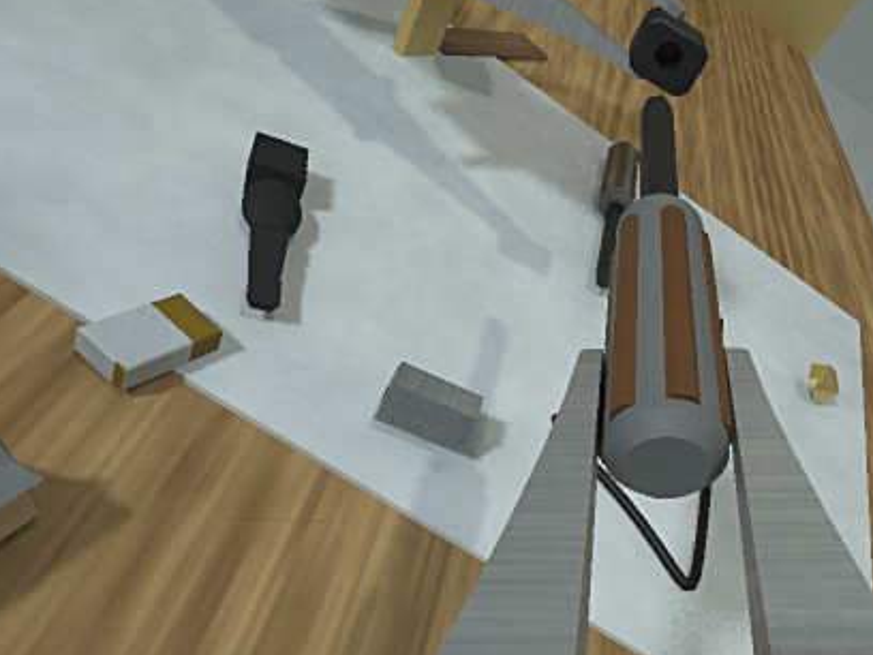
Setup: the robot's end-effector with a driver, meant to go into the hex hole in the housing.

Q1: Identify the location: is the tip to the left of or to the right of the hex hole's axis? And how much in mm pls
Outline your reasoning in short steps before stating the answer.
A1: Tip at (657, 109), hex hole at (668, 55)
Gap along the axis ≈ 45.3 mm
Pushed straight in, it lands at (655, 62)
Its miss has a component of 13.4 px left
Scale that way ≈ 2.88 px/mm
Offset = 13.4 / 2.88 = 4.7 mm
Final answer: left, 4.7 mm
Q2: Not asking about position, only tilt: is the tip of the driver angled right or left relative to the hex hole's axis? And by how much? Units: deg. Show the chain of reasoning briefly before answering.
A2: Tip at (657, 109)
50 mm back along its center line: (658, 181)
If it were straight, that would be at (658, 181)
The difference has a component of 0.0 px right
At about 3.98 px/mm, that's 0.0 / 3.98 = 0.0 mm
Its back end leans asin(0.0 / 50) = 0° that way
Final answer: 0°
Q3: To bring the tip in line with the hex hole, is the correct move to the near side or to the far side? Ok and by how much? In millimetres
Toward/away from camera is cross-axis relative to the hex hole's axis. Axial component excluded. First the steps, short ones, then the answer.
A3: Tip at (657, 109), hex hole at (668, 55)
Gap along the axis ≈ 45.3 mm
Pushed straight in, it lands at (655, 62)
Its miss has a component of 5.5 px to the far side
Scale that way ≈ 3.01 px/mm
Offset = 5.5 / 3.01 = 1.8 mm
Final answer: near side, 1.8 mm
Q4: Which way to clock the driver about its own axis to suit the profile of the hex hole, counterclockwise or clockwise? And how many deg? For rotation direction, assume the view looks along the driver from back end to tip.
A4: clockwise, 8°
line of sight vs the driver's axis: 20°
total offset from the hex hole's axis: 5.0 mm
